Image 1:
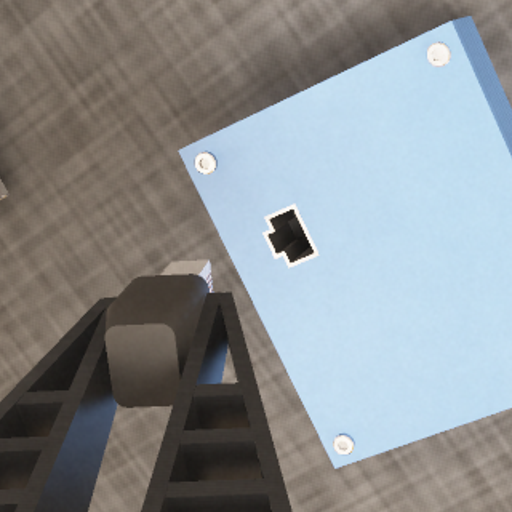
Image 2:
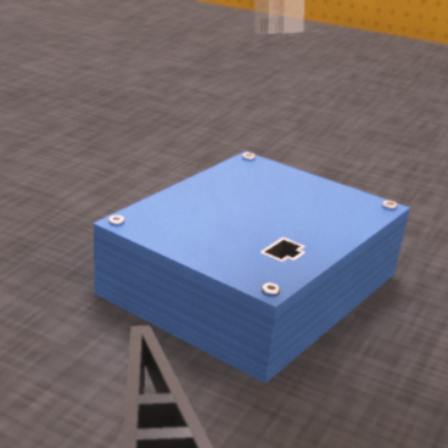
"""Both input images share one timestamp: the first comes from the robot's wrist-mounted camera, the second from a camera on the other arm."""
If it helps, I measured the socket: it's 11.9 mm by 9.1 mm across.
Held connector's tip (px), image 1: (194, 292)
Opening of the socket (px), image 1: (291, 236)
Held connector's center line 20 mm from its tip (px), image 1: (165, 333)
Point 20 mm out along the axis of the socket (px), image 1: (262, 258)
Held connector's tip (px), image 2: (279, 33)
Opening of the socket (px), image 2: (282, 249)
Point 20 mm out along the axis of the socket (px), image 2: (290, 192)
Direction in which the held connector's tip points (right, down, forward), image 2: [0.03, 0.93, 0.38]
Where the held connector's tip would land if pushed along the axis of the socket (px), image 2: (254, 245)
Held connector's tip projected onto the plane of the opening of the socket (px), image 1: (311, 207)
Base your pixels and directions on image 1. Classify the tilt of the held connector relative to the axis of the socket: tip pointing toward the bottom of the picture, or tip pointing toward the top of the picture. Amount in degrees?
Up, 1 deg
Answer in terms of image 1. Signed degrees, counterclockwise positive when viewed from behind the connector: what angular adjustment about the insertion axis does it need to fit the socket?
+22
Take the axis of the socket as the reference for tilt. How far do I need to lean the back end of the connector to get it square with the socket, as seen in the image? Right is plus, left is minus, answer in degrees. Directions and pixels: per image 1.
-11°
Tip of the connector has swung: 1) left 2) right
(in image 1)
1
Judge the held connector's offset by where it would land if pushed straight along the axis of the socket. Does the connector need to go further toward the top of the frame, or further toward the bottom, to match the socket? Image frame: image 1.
Further toward the bottom
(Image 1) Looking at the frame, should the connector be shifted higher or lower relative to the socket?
Lower
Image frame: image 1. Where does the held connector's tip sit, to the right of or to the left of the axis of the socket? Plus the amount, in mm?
Right, 5 mm
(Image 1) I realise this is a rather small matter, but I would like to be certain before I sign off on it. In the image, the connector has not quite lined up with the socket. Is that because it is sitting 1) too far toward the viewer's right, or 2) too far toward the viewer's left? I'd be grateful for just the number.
1
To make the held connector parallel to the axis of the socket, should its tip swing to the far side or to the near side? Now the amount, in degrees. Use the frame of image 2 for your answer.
Far side, 10 deg
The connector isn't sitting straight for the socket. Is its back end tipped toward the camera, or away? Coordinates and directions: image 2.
Away
